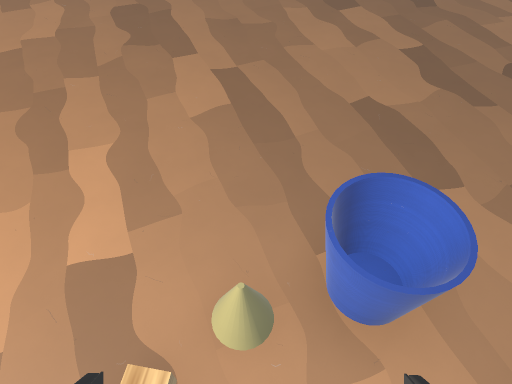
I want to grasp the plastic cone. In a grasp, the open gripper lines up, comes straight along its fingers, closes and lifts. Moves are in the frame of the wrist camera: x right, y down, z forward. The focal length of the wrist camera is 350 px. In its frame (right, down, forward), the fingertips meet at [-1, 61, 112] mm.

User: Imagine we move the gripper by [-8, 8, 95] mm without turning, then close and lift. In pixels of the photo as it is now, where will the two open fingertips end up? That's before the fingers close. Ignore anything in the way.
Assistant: [160, 306] and [323, 308]

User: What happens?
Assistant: It slips out as the fingers close.

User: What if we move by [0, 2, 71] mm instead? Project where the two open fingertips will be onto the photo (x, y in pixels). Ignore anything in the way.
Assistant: [162, 310] and [346, 311]

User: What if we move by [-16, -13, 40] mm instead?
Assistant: [107, 301] and [328, 302]

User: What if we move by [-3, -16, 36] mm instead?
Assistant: [133, 295] and [361, 297]

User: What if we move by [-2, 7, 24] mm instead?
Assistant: [125, 366] and [373, 368]

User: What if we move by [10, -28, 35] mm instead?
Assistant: [164, 268] and [393, 270]

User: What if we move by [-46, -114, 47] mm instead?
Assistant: [48, 72] and [259, 74]
